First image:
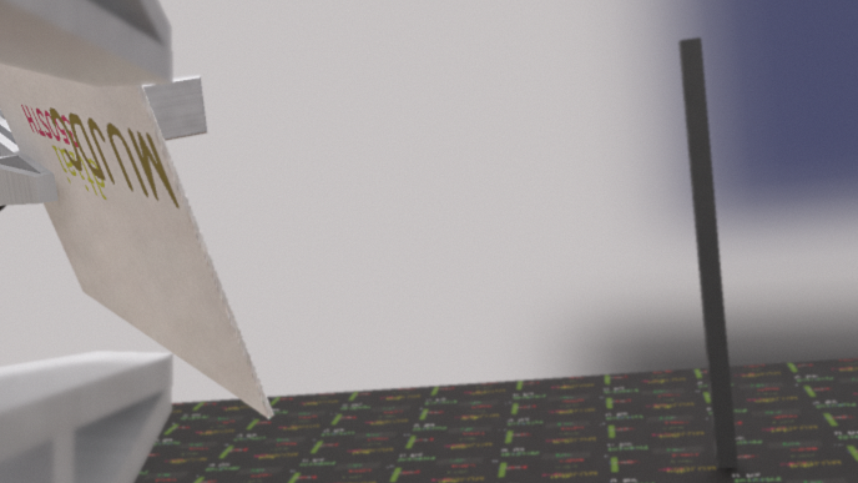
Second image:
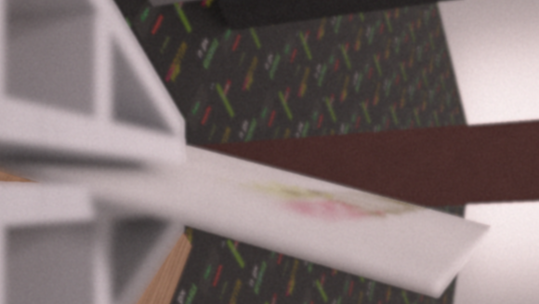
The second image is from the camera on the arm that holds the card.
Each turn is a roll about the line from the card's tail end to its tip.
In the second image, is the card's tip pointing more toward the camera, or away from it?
Away

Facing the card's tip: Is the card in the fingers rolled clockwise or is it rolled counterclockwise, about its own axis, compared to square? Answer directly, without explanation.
Counterclockwise

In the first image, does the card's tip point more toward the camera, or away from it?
Toward
